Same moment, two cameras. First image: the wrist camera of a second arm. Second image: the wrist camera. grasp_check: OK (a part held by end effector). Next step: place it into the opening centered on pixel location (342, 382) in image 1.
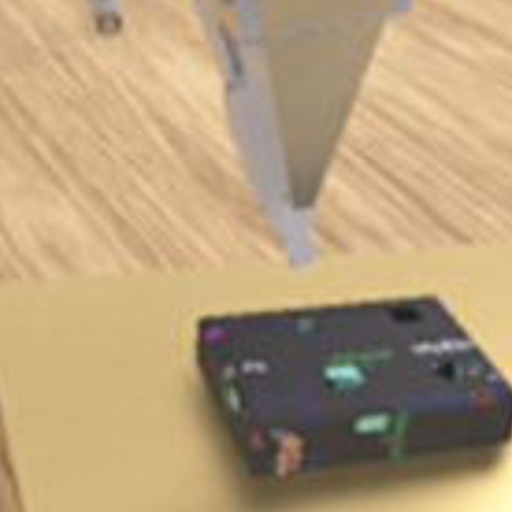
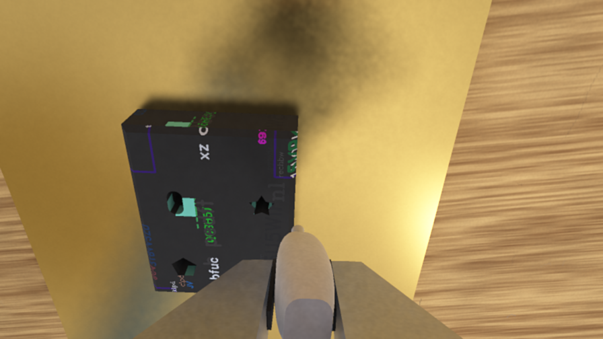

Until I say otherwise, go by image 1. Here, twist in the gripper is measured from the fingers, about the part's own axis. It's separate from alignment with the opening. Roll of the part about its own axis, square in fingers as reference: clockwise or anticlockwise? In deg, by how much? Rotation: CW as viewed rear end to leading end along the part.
Clockwise, 3°

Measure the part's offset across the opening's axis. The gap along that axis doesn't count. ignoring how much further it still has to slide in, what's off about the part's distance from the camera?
it's too far

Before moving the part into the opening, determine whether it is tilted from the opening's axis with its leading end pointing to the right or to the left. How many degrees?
Right, 21°

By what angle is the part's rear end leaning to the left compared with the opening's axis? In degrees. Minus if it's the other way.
21

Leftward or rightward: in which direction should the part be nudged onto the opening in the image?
Rightward

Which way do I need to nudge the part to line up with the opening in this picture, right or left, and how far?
Right, 11.3 mm

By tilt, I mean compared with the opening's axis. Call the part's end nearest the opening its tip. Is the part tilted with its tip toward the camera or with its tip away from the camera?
It's tilted 7° with its tip away from the camera.

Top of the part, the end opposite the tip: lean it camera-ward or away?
Away
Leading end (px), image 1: [304, 261]
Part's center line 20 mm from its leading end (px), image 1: [278, 186]
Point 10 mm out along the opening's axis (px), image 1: [347, 341]
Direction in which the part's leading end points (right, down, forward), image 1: [0.31, 0.69, 0.65]
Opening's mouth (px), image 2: [175, 203]
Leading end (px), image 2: [297, 237]
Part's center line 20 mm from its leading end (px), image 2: [300, 265]
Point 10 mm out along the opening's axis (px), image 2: [164, 224]
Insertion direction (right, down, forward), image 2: [0.01, -0.49, 0.87]
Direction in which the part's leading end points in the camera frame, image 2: [-0.04, -0.14, 0.99]
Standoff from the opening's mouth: 10.3 mm
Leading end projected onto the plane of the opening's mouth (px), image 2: [298, 214]
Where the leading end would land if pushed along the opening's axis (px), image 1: [300, 301]

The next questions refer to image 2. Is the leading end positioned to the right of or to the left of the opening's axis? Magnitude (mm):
Right, 35.0 mm
